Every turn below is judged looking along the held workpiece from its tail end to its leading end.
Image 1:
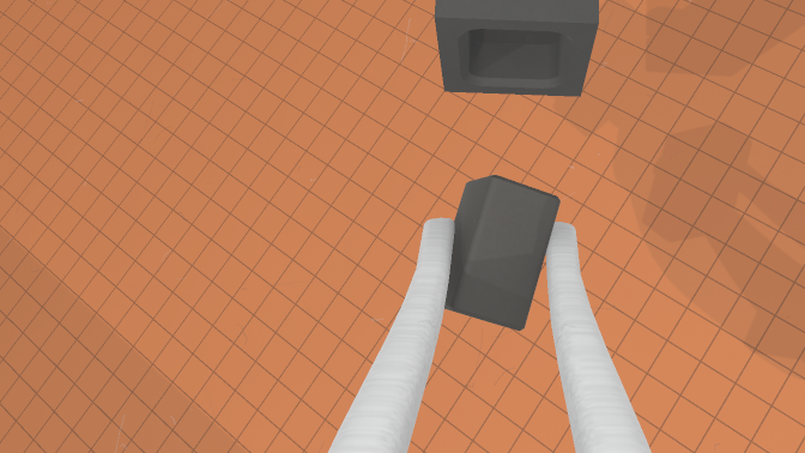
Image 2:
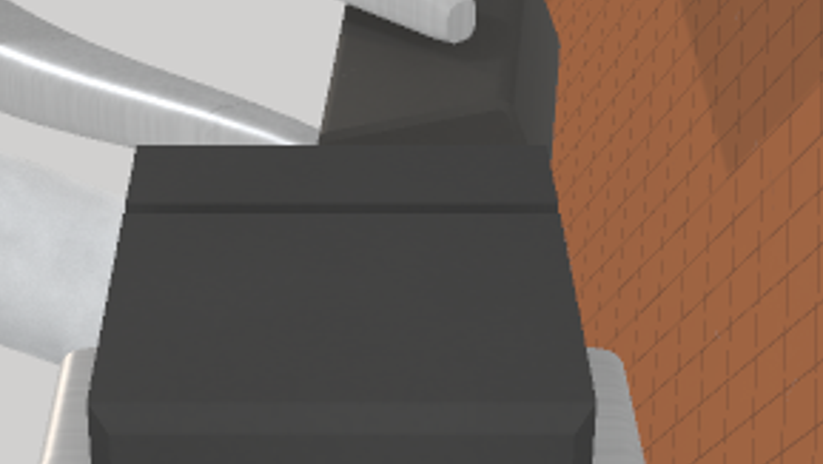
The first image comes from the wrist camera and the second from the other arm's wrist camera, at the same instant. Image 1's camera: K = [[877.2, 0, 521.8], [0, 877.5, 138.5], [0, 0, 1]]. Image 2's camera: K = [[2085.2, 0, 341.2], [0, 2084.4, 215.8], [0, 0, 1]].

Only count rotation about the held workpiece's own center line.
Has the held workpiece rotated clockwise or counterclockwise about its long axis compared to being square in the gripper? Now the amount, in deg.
clockwise, 18°
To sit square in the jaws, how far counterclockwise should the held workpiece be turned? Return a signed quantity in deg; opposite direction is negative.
18
